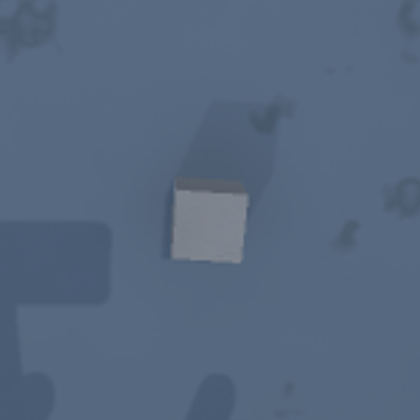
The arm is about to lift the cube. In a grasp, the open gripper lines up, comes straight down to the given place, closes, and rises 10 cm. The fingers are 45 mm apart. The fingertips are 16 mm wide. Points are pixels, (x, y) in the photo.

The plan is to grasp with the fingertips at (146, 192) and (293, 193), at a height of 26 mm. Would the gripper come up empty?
Yes.
